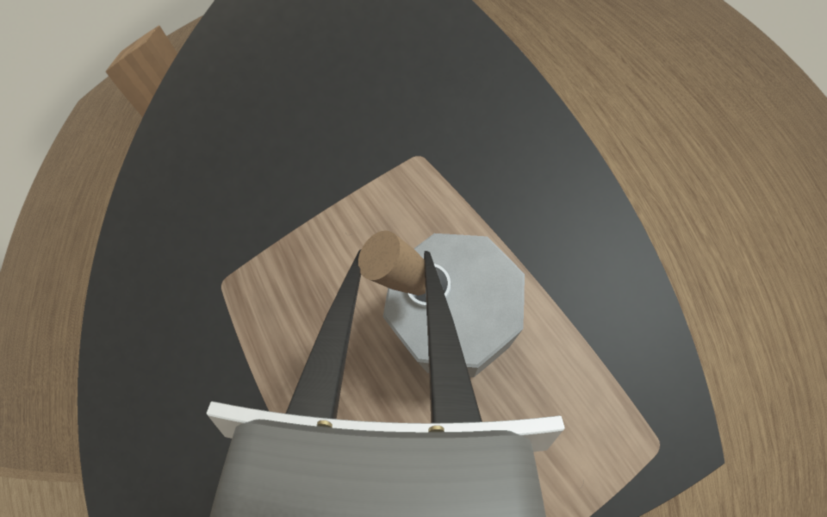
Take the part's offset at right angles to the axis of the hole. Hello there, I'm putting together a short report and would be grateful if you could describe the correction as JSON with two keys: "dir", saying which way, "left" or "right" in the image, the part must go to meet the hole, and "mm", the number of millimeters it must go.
{"dir": "right", "mm": 4.0}

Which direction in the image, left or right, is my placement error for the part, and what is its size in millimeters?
Left, 4.0 mm

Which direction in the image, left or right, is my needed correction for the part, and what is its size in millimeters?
Right, 4.0 mm

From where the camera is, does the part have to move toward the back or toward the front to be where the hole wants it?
back

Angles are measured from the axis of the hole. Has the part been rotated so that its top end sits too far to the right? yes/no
no

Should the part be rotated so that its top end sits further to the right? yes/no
yes
